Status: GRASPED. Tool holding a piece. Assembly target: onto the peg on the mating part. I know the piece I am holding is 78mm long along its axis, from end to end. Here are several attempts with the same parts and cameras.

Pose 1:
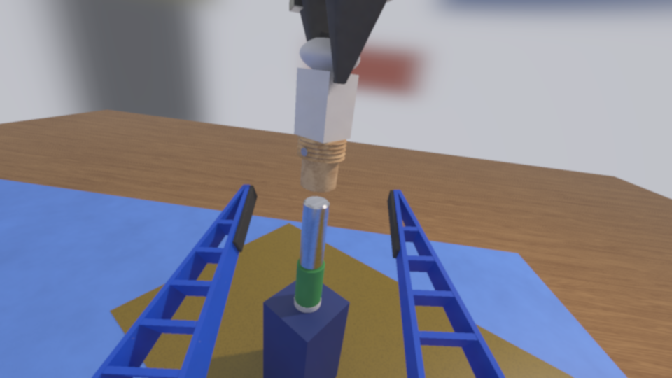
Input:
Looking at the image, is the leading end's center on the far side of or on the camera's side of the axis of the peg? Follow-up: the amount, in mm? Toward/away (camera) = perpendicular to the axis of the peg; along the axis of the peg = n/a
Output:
0.0 mm
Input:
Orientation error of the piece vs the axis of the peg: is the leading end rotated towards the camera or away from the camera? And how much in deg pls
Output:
0°
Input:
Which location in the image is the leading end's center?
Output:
[318, 184]
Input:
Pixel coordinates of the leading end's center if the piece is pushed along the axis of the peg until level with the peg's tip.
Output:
[316, 201]
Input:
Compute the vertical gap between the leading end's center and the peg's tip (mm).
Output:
11.2 mm

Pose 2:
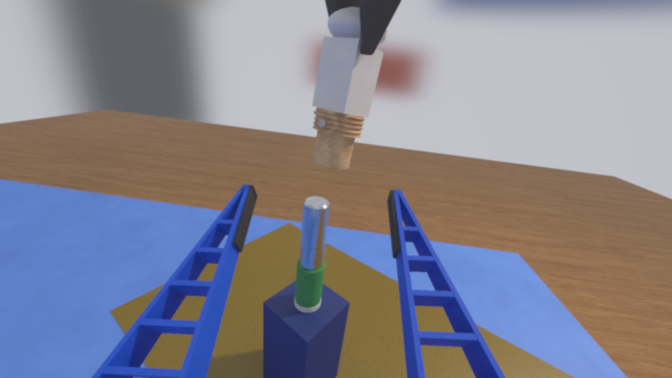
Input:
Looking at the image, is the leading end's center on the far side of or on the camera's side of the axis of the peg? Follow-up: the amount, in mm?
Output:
Camera's side, 1.2 mm
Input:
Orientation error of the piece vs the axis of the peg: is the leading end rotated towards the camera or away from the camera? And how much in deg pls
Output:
Towards, 5°
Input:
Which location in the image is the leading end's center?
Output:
[330, 164]
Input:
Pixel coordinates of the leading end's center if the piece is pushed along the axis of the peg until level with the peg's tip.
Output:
[326, 202]
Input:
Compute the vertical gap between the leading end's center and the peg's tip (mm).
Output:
25.6 mm

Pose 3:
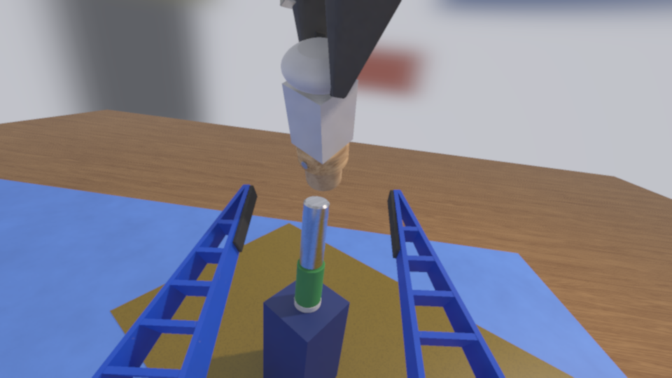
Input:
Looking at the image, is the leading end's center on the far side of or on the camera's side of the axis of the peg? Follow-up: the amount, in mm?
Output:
Far side, 2.2 mm
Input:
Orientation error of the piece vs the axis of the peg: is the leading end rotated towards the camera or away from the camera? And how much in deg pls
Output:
Away, 30°
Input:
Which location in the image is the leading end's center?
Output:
[323, 177]
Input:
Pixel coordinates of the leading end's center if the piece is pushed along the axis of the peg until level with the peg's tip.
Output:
[321, 200]
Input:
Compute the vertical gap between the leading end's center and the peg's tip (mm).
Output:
15.6 mm

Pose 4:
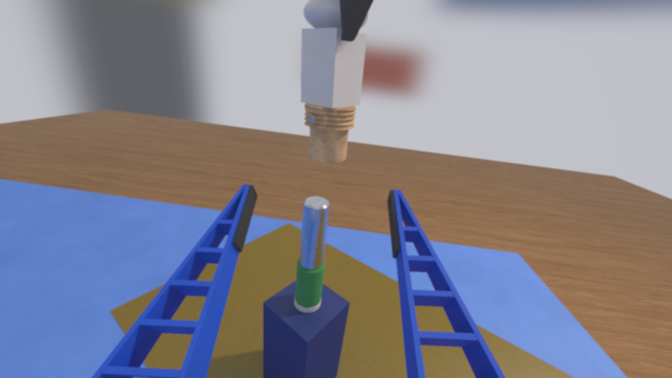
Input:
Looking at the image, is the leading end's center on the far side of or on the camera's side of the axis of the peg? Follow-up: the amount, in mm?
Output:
Far side, 0.7 mm
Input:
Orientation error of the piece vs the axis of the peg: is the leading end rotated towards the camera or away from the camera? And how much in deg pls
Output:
Away, 1°
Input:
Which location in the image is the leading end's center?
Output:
[327, 157]
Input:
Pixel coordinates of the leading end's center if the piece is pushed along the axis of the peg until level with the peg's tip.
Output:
[323, 201]
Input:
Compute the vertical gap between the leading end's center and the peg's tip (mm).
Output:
29.1 mm

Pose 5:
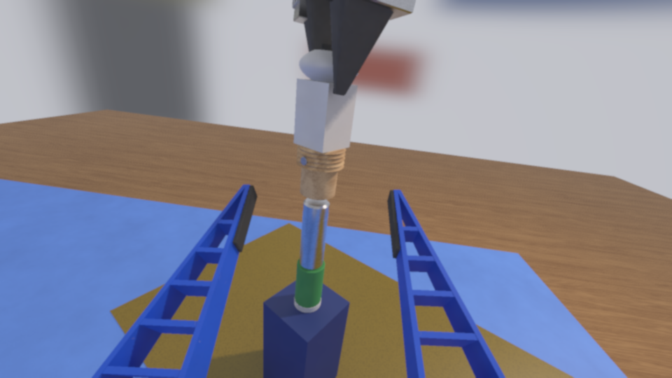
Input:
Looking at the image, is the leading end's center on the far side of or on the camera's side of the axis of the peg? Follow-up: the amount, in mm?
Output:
Camera's side, 0.2 mm
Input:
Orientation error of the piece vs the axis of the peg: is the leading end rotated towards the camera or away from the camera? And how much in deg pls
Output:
0°
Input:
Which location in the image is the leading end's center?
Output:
[317, 192]
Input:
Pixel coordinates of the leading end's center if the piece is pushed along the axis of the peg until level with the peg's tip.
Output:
[316, 201]
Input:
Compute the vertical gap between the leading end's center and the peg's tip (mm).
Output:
6.1 mm

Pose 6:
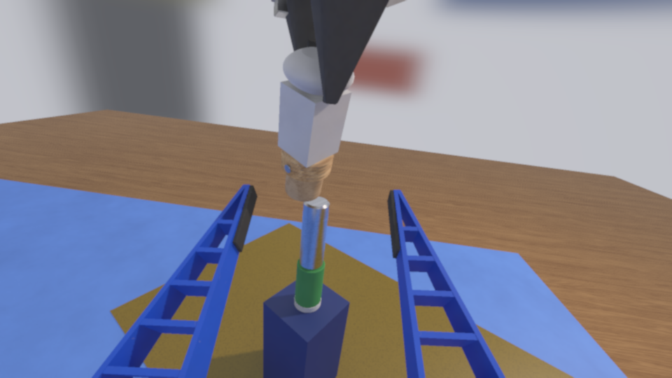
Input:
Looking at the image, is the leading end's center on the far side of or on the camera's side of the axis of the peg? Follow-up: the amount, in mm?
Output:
Camera's side, 0.9 mm
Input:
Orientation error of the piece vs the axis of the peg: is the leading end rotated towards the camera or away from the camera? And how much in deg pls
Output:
Away, 20°
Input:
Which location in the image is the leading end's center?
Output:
[303, 189]
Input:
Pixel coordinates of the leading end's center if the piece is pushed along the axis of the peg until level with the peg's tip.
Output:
[302, 200]
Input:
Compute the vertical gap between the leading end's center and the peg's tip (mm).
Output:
7.9 mm

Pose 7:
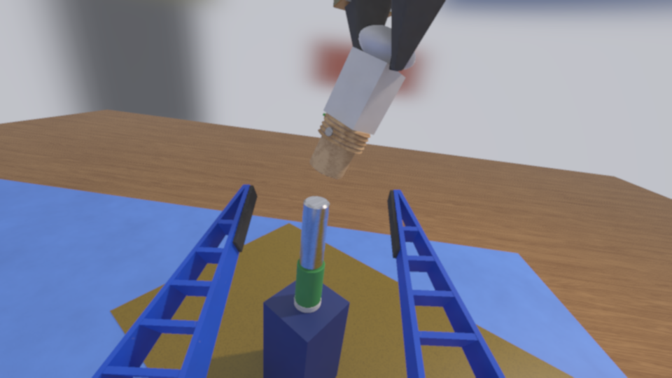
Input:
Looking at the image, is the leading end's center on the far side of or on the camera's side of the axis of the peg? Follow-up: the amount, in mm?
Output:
Camera's side, 0.1 mm
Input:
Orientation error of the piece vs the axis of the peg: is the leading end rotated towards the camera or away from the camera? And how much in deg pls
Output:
Away, 1°
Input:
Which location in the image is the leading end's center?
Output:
[326, 169]
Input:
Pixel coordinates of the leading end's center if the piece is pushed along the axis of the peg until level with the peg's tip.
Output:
[322, 201]
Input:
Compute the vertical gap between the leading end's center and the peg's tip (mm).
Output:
21.9 mm

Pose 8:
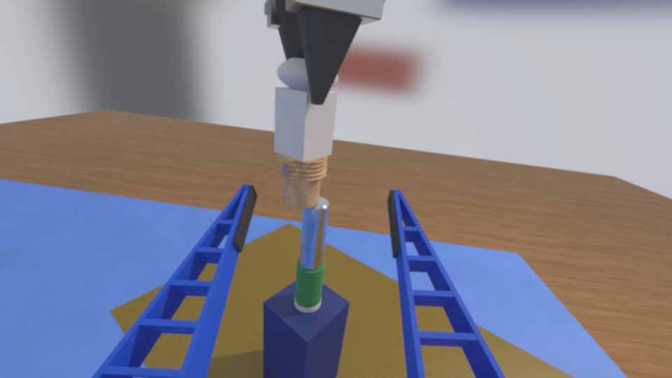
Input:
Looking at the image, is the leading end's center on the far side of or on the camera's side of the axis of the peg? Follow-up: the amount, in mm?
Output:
Camera's side, 3.2 mm
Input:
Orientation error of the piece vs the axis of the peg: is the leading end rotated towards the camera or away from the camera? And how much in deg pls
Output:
0°
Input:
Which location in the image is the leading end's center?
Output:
[300, 200]
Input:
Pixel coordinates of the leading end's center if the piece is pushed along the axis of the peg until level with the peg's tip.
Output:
[300, 202]
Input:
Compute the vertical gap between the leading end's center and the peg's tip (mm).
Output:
1.2 mm
